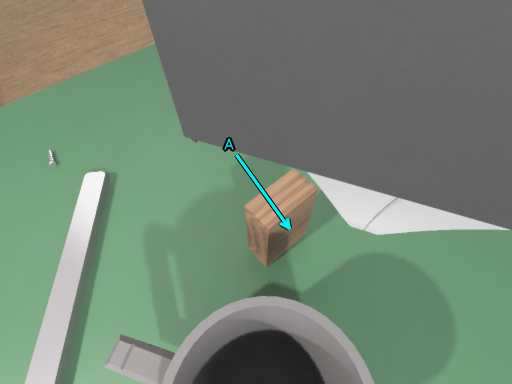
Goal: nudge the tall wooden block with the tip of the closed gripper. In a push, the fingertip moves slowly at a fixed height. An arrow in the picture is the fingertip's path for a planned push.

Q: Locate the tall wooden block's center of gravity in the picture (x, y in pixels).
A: (279, 221)
